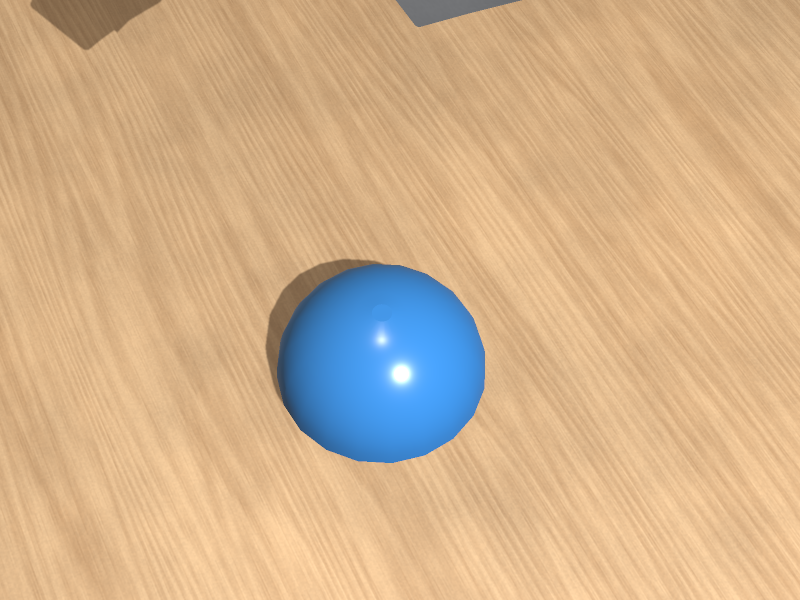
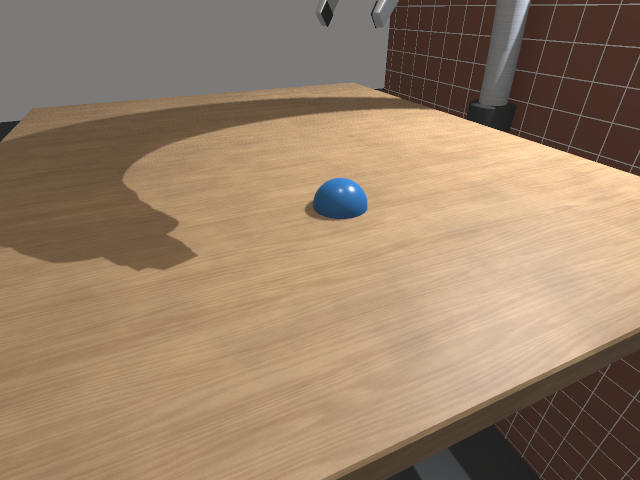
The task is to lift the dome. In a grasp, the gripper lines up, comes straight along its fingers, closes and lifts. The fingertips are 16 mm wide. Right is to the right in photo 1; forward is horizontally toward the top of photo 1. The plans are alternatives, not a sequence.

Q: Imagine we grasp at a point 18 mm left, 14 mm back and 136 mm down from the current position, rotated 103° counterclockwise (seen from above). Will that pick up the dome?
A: No.

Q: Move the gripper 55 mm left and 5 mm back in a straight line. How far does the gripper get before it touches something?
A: All the way

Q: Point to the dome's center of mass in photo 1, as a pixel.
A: [381, 348]

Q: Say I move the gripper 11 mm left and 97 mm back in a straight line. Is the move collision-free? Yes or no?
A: Yes

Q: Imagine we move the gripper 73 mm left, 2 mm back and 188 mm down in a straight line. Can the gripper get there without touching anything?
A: No

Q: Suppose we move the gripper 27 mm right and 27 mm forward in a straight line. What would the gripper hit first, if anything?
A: Nothing
